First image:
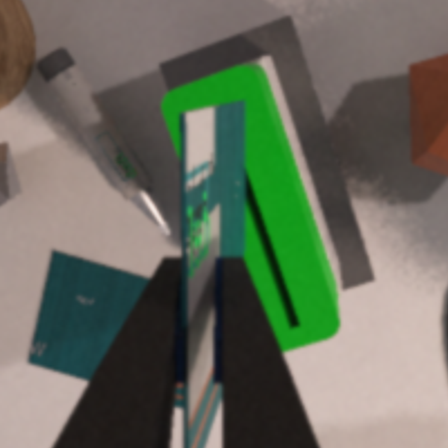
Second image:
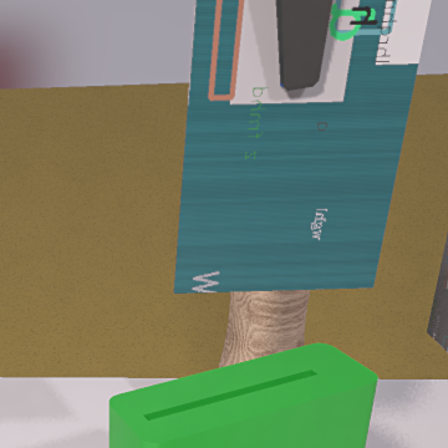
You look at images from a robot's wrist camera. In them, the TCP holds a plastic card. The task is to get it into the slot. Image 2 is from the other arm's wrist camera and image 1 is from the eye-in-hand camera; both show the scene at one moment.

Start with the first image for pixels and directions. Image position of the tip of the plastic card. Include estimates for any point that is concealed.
(243, 219)
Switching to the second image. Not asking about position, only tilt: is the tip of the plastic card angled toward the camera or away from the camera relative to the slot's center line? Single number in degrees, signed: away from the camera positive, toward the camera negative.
-1
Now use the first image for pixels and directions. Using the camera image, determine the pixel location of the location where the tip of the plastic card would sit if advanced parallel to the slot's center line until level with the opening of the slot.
(252, 197)
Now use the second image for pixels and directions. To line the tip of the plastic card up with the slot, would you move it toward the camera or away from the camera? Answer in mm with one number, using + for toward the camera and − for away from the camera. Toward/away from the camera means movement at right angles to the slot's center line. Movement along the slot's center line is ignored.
5
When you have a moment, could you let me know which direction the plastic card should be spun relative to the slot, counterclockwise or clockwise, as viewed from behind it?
Counterclockwise
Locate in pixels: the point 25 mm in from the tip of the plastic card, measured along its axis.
(285, 200)
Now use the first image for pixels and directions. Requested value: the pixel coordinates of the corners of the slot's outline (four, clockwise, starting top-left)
(221, 134), (232, 130), (300, 325), (290, 329)
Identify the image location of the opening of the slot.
(262, 232)
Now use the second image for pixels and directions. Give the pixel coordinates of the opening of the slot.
(233, 394)
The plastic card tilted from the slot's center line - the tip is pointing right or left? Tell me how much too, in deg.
Left, 2°
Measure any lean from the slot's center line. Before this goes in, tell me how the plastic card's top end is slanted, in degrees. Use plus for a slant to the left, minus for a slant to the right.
-2°
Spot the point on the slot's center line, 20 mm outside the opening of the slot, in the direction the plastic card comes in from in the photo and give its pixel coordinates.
(238, 331)
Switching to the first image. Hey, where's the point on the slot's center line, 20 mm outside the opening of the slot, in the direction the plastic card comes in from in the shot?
(257, 248)
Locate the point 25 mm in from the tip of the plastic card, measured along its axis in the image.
(231, 237)
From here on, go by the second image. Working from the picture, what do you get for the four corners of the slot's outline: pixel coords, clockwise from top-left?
(143, 415), (311, 369), (318, 374), (148, 420)
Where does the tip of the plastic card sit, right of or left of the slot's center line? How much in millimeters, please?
Right, 8 mm
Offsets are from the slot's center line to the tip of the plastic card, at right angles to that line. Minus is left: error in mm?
8 mm
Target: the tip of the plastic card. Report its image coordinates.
(273, 290)
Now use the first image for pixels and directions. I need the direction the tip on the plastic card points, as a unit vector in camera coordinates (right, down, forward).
[0.11, -0.23, 0.97]
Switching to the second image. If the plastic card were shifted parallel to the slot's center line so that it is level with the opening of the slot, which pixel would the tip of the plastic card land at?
(263, 387)
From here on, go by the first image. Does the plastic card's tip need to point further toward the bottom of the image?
No
